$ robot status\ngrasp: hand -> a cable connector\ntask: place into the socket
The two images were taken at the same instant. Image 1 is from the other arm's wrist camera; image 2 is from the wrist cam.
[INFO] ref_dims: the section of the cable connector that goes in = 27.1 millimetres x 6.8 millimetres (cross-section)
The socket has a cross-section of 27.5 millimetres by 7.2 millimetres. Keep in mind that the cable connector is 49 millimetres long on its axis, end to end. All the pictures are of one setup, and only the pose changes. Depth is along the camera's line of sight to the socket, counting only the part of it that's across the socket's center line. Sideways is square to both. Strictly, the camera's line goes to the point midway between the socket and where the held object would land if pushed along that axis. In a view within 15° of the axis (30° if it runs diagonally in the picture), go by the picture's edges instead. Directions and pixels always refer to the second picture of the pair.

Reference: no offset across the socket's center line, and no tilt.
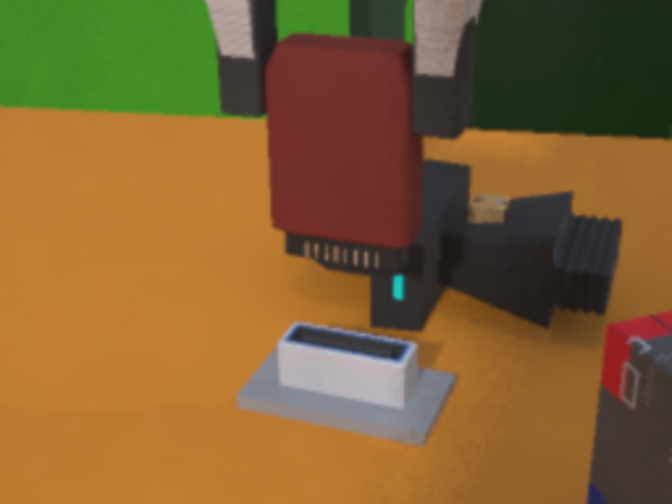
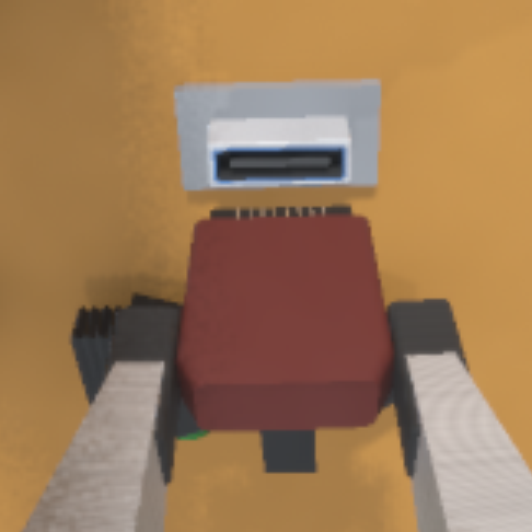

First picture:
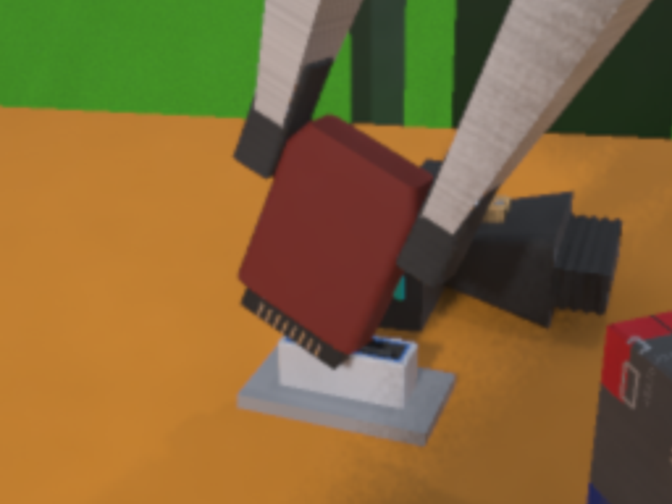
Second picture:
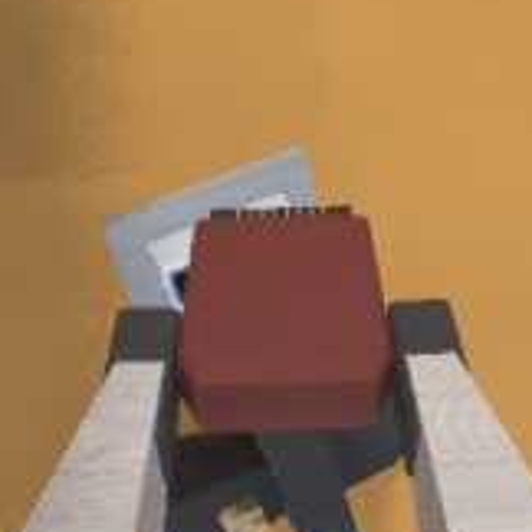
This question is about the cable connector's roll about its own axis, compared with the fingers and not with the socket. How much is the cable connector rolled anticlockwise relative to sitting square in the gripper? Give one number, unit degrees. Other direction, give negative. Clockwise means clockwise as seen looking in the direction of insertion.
0
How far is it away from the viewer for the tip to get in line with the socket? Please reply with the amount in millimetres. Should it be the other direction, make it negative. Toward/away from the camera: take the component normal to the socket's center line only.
6.6
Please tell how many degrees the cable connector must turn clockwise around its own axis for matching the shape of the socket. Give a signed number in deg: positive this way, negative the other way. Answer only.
-10
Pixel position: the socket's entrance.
x=238, y=264
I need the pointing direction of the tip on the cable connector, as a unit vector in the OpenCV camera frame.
[-0.02, -0.48, 0.88]

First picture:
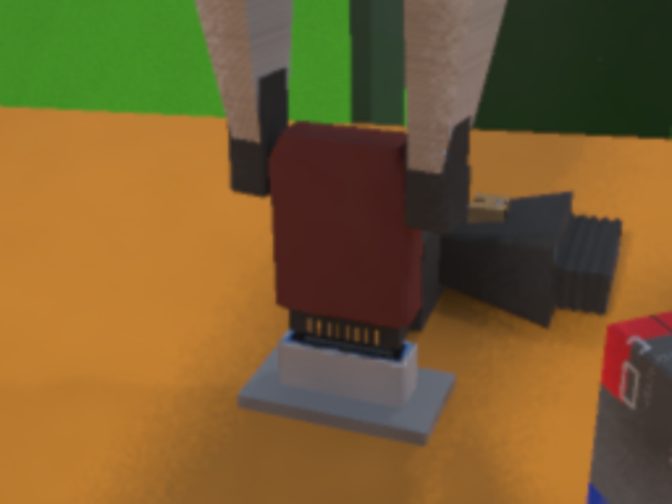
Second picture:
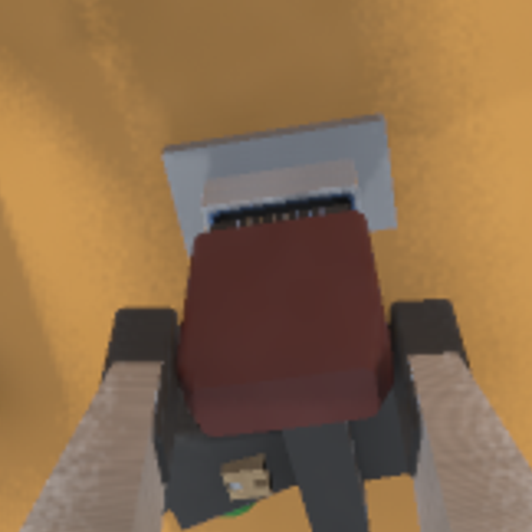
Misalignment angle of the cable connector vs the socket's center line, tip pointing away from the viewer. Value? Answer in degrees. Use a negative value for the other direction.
0
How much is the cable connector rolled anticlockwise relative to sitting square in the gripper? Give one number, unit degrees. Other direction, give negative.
8
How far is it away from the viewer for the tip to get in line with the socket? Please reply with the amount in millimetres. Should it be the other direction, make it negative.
-0.1
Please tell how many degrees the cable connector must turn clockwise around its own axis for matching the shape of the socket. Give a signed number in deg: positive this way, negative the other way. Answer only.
0
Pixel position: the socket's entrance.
x=283, y=220
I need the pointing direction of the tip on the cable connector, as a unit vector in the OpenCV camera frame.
[-0.02, -0.44, 0.90]
